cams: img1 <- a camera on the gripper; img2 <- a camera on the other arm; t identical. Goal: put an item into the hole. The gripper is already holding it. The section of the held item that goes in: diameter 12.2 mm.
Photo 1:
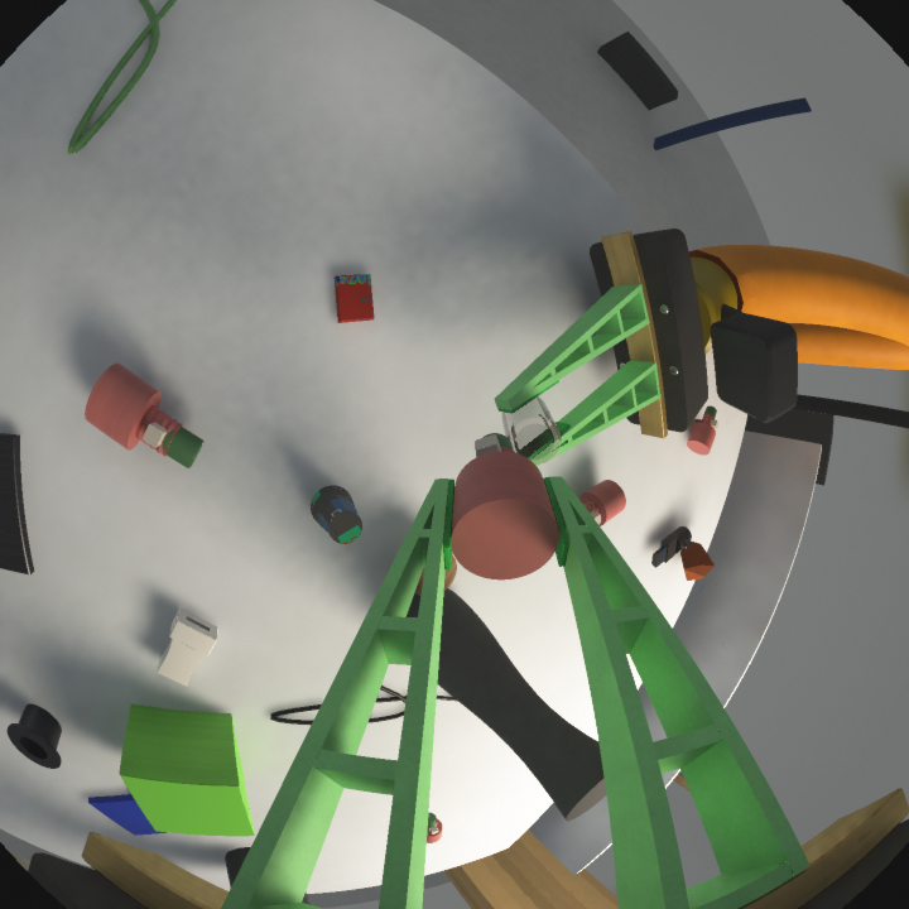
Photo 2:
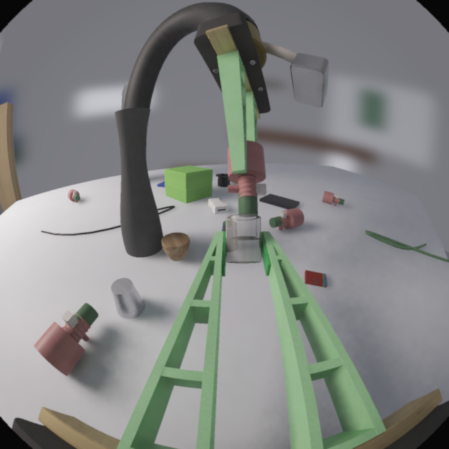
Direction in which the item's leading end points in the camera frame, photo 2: [0.00, 0.99, -0.15]
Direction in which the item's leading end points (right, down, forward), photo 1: [0.04, -0.47, 0.88]

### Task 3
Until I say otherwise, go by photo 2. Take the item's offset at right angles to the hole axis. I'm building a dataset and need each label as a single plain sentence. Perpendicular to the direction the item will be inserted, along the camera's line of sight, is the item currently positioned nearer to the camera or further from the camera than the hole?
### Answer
It is positioned further from the camera.

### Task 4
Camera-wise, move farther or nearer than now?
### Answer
Nearer

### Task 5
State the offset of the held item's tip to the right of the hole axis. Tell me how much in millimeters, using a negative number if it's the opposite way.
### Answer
2.8

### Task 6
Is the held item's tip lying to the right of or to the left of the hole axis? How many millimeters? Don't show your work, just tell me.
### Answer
Right, 2.8 mm
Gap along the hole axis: 3.9 mm
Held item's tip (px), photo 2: (248, 215)
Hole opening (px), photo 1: (534, 442)
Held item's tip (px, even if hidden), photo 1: (494, 449)
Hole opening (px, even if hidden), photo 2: (243, 217)
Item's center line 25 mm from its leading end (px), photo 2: (247, 177)
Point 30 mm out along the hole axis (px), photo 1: (551, 491)
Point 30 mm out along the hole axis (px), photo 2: (242, 167)
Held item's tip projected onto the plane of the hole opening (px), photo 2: (248, 221)
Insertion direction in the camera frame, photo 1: [0.04, -0.47, 0.88]
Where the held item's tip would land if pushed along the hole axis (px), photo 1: (493, 443)
